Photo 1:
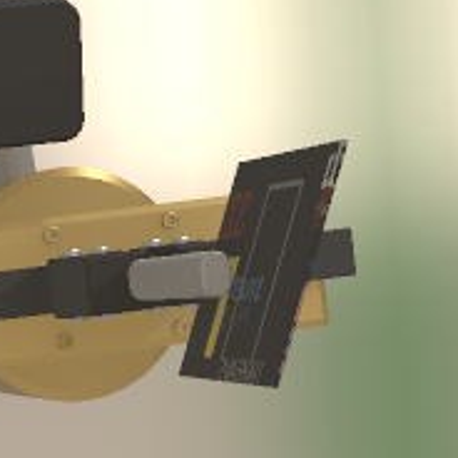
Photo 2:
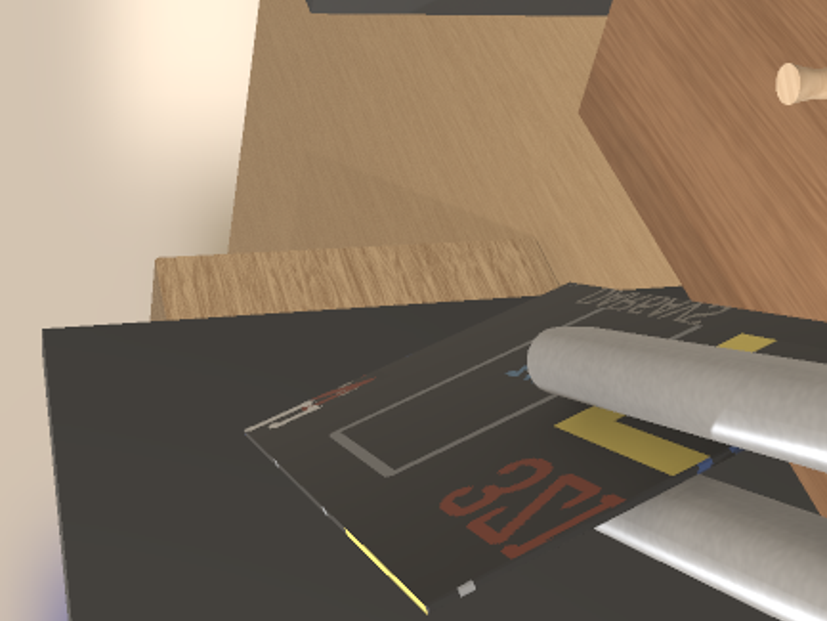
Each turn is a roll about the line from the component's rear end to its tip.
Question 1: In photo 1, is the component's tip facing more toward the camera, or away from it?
Toward
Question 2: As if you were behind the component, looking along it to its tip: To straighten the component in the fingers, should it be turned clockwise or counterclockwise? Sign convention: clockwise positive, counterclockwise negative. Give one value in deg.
23
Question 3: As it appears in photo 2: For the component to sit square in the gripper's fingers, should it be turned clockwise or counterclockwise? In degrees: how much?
Clockwise, 23°
